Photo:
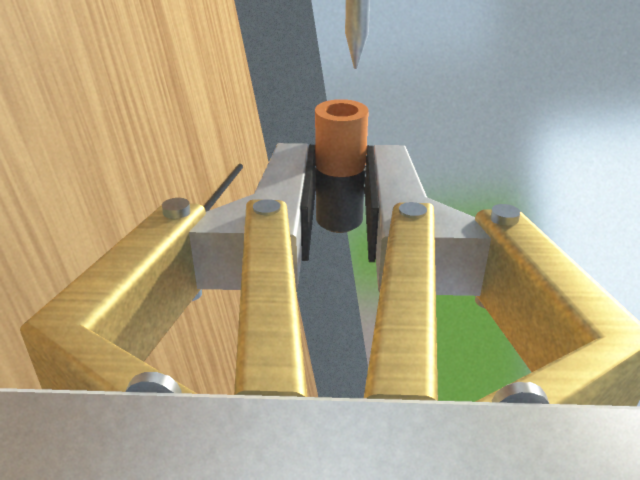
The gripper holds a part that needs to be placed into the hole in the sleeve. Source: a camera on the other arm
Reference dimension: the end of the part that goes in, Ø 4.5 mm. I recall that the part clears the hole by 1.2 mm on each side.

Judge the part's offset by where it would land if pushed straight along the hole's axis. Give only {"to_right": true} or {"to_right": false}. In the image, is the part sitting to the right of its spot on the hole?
{"to_right": true}
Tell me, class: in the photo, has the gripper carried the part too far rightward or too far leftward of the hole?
It has carried it too far rightward.
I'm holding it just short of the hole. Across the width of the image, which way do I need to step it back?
To the left.
